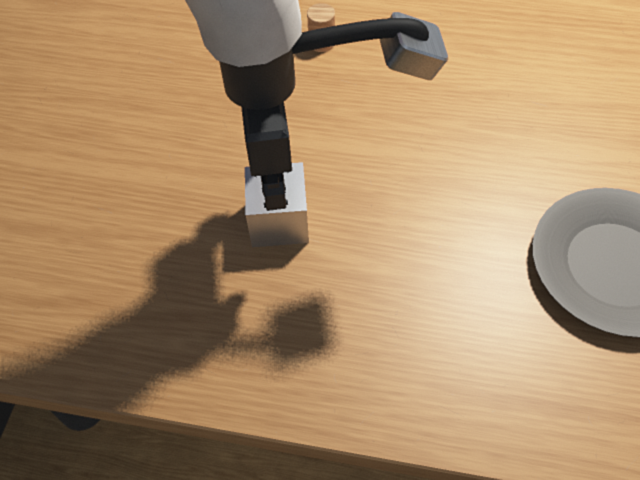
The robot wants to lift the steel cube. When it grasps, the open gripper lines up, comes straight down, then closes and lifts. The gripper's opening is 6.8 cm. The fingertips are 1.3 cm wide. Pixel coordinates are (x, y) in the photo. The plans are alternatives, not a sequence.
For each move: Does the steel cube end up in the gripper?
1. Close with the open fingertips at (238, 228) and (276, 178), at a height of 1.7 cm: No
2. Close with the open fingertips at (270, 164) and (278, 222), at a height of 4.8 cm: Yes
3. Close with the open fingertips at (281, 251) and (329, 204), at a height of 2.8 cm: No
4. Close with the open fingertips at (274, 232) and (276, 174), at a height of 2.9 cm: Yes
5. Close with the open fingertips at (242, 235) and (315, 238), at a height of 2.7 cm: No
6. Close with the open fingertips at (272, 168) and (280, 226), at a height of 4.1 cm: Yes
